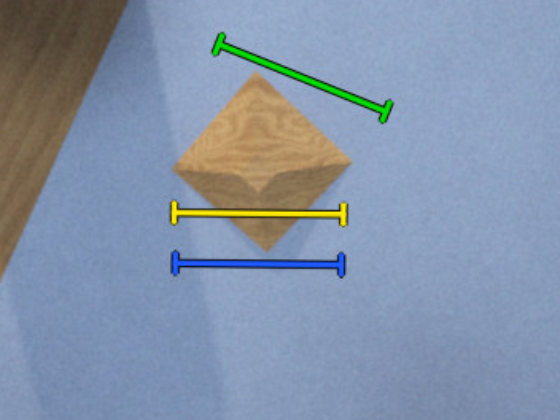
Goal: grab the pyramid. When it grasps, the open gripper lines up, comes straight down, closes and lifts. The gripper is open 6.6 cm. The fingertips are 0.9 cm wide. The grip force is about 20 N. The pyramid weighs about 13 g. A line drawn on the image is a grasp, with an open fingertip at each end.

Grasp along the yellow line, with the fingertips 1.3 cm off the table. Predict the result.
It slips out as the fingers close.
